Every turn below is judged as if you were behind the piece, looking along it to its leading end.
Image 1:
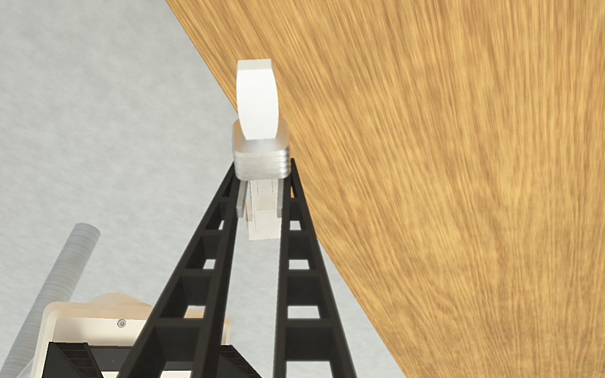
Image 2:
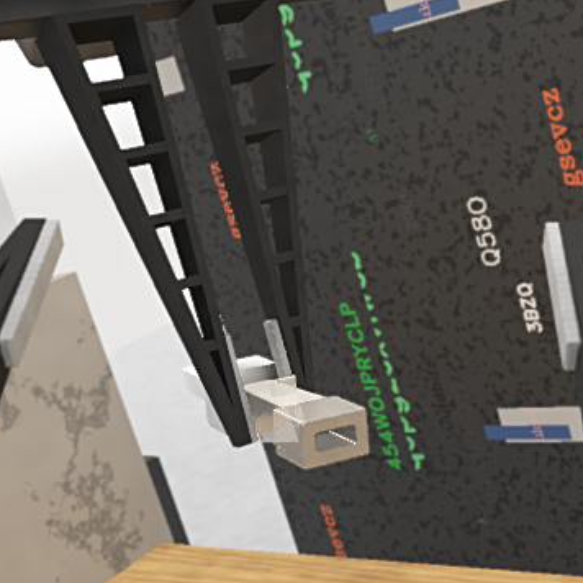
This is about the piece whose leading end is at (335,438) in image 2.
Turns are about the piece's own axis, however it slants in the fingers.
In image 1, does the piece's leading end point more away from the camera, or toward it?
Away

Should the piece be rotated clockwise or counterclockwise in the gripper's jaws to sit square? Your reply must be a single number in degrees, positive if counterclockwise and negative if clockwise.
-6
